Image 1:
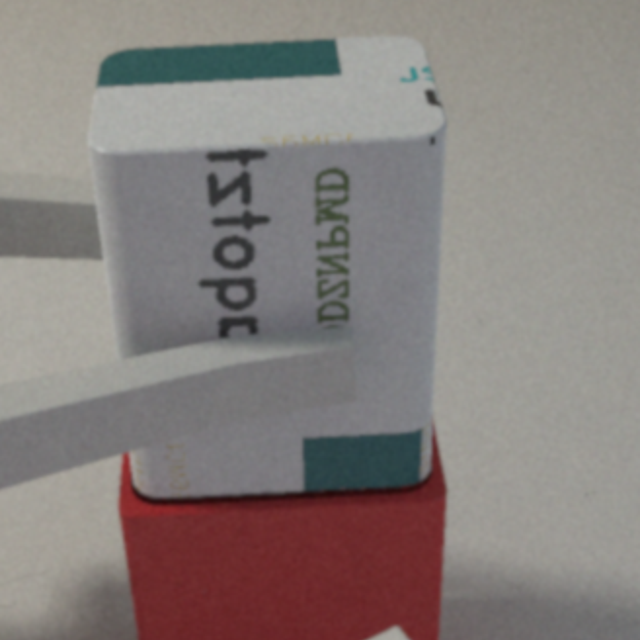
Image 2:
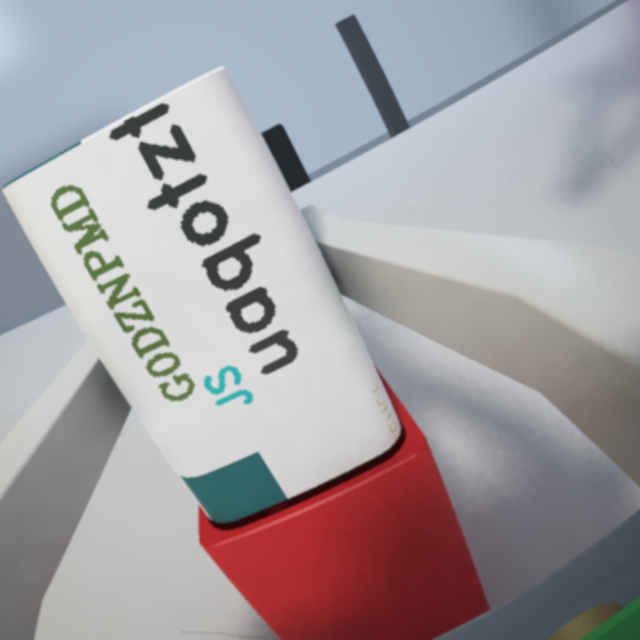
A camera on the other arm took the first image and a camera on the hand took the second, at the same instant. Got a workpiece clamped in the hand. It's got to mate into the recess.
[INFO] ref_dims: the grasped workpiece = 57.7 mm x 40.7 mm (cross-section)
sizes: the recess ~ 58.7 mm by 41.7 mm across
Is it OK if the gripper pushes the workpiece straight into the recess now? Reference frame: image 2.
Yes. It's lined up and straight, so slide it straight in.
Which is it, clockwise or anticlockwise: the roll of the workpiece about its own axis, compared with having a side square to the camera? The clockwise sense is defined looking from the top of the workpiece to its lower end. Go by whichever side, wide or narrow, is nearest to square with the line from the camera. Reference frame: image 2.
clockwise
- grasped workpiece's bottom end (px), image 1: x=279, y=426
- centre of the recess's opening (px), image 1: x=278, y=431
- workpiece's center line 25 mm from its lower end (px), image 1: x=274, y=324
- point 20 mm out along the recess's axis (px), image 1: x=274, y=350
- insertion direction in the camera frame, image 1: [0.04, 0.78, 0.63]
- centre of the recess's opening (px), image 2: x=287, y=417
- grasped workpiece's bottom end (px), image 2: x=285, y=413
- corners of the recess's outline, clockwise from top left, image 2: x=202, y=394, x=337, y=327, x=416, y=445, x=208, y=539
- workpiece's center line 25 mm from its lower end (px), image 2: x=236, y=325
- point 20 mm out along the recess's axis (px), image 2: x=249, y=349
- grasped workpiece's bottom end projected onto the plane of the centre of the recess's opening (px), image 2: x=287, y=416
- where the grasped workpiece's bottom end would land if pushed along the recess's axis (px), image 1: x=279, y=431
